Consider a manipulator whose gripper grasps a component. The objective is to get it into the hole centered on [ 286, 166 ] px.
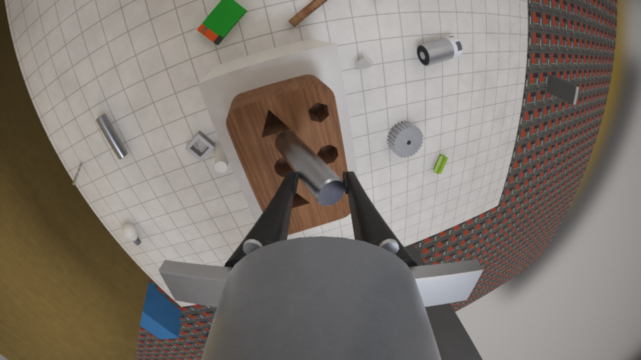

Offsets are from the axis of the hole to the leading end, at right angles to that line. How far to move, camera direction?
25 mm away from the camera.
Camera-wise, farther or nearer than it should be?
Nearer
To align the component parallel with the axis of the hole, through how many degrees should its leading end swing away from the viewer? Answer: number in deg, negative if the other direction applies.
2
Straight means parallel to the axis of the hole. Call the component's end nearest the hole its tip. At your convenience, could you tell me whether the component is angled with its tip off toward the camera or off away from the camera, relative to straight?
Toward
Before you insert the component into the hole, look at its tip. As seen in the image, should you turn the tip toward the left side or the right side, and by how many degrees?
The right side, 13 degrees
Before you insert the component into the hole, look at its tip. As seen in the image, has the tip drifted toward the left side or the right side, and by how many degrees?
The left side, 13 degrees
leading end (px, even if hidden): (285, 141)
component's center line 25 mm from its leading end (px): (299, 156)
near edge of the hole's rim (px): (283, 156)
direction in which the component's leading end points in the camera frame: [-0.44, -0.50, 0.74]
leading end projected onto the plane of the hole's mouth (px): (284, 137)
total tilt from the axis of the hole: 13°
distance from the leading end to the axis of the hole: 26 mm
